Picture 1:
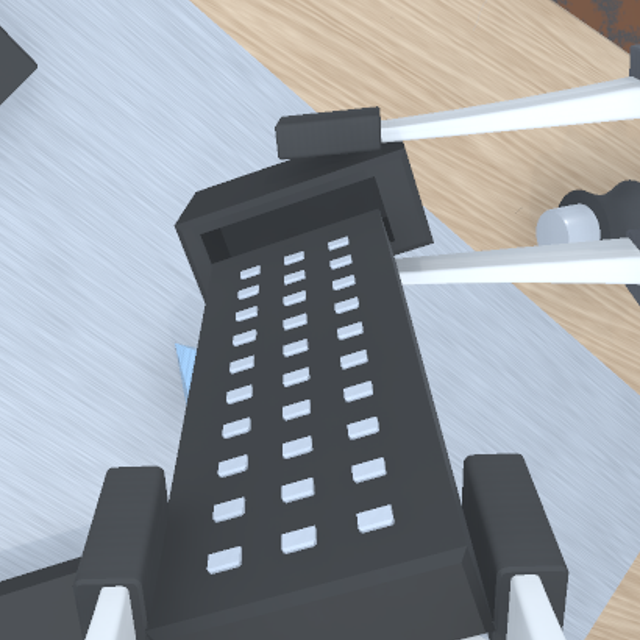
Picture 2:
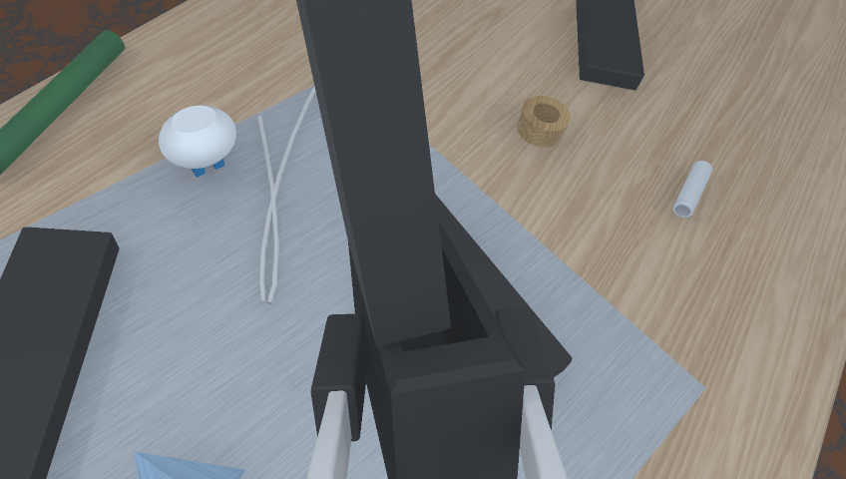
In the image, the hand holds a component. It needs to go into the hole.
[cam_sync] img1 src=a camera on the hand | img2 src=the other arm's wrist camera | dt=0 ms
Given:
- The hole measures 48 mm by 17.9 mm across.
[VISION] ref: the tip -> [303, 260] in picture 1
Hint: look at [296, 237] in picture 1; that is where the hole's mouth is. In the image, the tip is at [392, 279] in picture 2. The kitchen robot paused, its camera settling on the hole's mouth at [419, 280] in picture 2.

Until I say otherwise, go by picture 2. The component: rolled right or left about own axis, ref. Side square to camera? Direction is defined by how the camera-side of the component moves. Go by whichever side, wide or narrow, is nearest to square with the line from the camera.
Right

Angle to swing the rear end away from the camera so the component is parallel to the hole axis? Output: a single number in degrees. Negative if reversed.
2

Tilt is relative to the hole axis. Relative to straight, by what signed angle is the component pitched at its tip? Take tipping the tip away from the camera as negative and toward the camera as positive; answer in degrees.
-2°

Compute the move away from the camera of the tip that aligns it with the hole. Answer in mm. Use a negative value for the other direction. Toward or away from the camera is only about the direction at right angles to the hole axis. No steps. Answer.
1.0

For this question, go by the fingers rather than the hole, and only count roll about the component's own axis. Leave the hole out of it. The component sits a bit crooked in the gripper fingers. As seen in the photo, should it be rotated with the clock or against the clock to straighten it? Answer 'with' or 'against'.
with

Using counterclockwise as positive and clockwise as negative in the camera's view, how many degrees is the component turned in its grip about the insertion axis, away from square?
+17°

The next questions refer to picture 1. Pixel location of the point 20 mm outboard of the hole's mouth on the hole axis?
[292, 259]

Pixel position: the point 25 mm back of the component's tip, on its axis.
[305, 299]

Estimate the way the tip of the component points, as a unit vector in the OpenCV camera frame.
[0.03, -0.45, 0.89]

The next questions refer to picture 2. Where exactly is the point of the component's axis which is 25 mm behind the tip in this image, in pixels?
[376, 183]

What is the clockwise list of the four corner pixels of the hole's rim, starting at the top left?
[365, 237], [431, 229], [489, 337], [402, 351]

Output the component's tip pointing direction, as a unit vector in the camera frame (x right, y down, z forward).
[0.12, 0.84, 0.52]

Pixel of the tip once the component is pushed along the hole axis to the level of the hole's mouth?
[393, 284]

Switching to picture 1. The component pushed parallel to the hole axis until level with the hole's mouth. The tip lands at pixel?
[304, 259]
